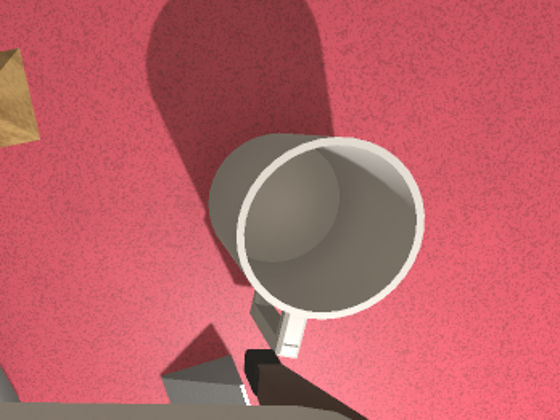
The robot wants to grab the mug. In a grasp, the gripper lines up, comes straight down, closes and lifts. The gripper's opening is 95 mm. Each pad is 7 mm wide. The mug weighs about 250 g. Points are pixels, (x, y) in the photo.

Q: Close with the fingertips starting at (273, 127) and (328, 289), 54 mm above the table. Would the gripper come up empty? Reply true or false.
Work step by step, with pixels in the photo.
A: Way in: clear.
The fingers overlap it by 40 mm from their tips.
Width at the pads: 83 mm
Once gripped, the pads press on it head-on.
Weight: about 250 g
Center of mass: (291, 222), 5 mm horizontally from the middle of where it's gripped
The pads can hold that.
Answer: false
